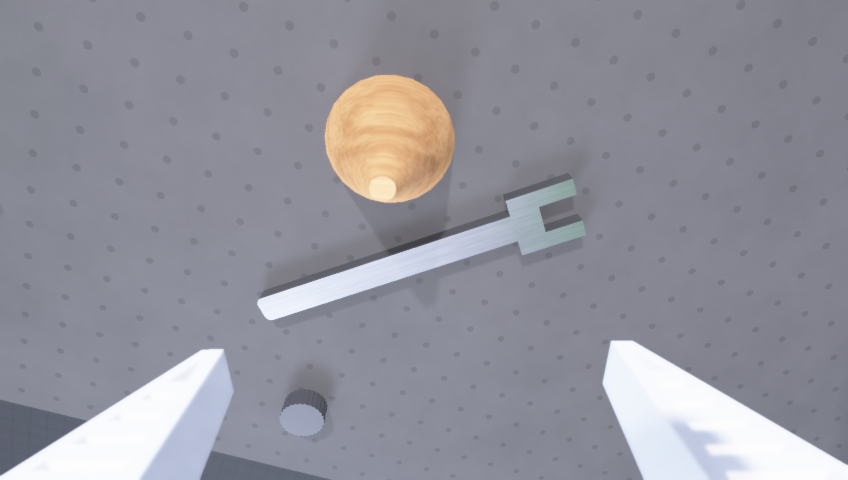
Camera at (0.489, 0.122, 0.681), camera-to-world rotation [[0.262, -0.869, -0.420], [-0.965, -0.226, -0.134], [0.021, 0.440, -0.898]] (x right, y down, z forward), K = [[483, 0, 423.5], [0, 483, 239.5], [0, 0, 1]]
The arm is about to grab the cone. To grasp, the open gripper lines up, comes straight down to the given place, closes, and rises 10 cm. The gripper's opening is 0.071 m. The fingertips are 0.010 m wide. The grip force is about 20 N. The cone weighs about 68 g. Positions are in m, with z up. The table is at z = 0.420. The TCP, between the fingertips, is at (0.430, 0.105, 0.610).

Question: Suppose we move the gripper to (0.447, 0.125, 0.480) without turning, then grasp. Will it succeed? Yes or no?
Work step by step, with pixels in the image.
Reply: Open fingertips: (292, 112) and (466, 110)
Their height above the table: 0.060 m
Way in: clear.
Between the pads: nothing. They close 0.013 m to the side of it.
Answer: No

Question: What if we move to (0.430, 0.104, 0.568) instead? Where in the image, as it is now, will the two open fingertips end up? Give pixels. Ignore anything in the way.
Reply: (287, 262) and (553, 257)

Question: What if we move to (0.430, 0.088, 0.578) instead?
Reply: (343, 296) and (623, 291)

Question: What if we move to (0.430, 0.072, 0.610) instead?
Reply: (403, 403) and (761, 395)

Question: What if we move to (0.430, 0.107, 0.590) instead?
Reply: (249, 307) and (565, 301)
